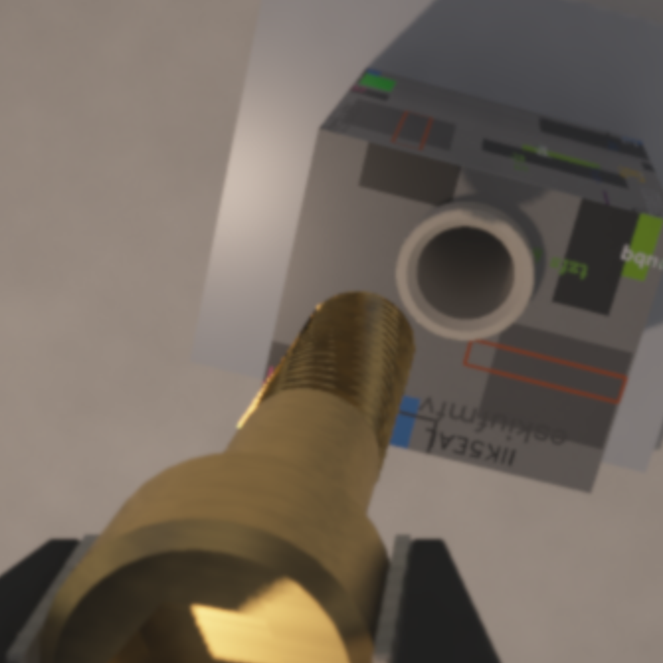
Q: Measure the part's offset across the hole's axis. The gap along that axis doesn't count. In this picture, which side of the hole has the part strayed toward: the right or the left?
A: It has strayed toward the left.
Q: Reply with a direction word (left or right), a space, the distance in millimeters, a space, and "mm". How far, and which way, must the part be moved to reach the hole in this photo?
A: right 16.8 mm
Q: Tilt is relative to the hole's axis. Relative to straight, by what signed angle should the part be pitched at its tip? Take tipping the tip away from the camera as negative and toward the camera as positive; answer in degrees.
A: +4°
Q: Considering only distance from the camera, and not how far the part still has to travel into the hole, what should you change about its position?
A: Move it farther from the camera
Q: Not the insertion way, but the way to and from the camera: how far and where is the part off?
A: 1.0 mm too close to the camera
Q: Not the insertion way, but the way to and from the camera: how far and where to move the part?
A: 1.0 mm farther from the camera
